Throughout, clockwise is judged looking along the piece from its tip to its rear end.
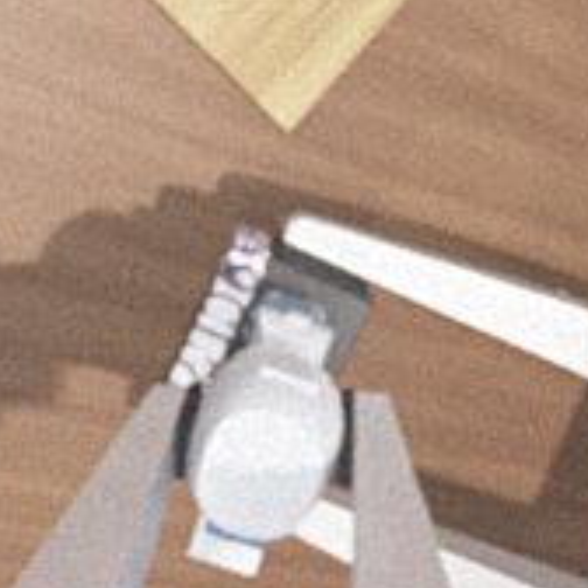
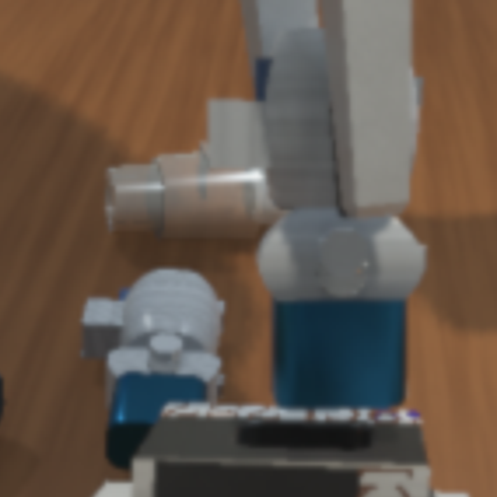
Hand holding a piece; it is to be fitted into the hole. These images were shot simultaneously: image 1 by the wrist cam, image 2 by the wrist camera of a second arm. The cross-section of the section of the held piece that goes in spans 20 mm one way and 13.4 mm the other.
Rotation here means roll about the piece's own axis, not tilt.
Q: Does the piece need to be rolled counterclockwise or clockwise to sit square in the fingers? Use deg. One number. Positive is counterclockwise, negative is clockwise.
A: -17
